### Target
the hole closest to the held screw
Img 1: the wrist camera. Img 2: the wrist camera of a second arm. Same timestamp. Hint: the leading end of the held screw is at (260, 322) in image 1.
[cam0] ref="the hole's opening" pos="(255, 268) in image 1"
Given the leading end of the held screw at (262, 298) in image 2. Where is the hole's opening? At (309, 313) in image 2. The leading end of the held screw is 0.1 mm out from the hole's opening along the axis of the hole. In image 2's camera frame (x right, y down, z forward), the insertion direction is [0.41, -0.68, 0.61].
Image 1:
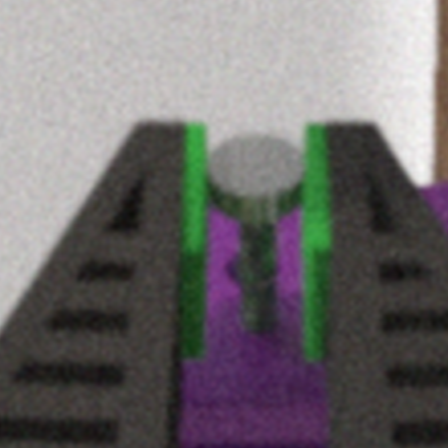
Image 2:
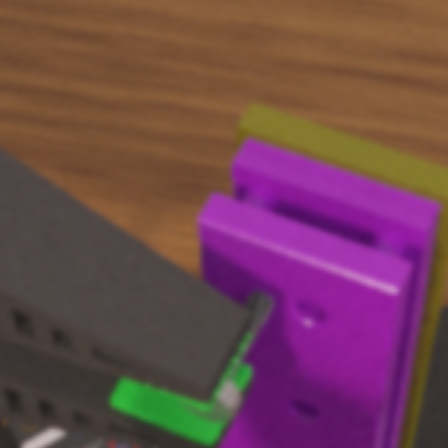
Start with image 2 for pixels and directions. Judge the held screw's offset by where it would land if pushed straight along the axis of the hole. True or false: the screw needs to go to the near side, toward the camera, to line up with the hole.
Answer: True
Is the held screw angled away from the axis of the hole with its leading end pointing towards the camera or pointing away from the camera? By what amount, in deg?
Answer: Can't tell exactly from this view: somewhere between 5° towards and 24° away. A closer look or another angle would help.
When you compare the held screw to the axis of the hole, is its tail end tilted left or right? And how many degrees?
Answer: Can't tell exactly from this view: somewhere between 26° left and 7° right. A closer look or another angle would help.
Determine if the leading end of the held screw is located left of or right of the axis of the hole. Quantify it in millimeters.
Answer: left, 7.7 mm
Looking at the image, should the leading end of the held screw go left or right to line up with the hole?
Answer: right
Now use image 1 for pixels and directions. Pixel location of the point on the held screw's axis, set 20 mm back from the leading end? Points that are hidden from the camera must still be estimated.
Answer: (256, 176)
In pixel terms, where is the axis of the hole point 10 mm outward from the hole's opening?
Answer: (253, 199)
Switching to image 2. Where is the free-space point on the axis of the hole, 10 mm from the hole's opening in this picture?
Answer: (284, 362)
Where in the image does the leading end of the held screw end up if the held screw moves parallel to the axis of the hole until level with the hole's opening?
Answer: (262, 298)
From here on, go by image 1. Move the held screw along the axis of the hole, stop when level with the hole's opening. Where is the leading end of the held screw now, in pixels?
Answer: (260, 323)
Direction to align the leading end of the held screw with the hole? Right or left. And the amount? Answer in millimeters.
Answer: left, 0.4 mm
